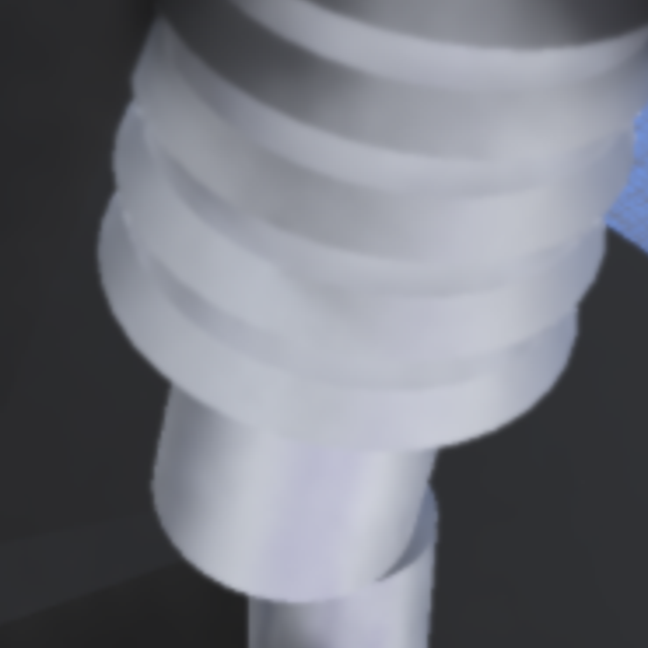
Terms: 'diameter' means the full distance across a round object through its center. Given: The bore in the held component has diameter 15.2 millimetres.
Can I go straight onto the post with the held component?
No. Swing the held component's rear end 9° left, pivoting on its leading end. Move the held component 4.6 mm right. Then push it straight on.
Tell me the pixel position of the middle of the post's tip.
(343, 511)
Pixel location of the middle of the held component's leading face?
(285, 495)
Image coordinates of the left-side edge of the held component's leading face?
(153, 478)
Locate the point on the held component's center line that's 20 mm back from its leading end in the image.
(333, 302)
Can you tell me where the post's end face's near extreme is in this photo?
(342, 586)
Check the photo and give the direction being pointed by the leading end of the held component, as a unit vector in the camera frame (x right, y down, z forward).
[-0.22, 0.85, 0.48]
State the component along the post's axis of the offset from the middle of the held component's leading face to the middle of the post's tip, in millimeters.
1.7
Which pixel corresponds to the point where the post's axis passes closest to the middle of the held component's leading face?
(344, 495)
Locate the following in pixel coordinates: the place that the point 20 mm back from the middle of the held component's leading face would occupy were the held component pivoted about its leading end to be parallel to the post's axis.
(289, 296)
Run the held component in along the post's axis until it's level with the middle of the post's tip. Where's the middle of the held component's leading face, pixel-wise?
(284, 511)
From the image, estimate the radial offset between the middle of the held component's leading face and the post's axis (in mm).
4.6
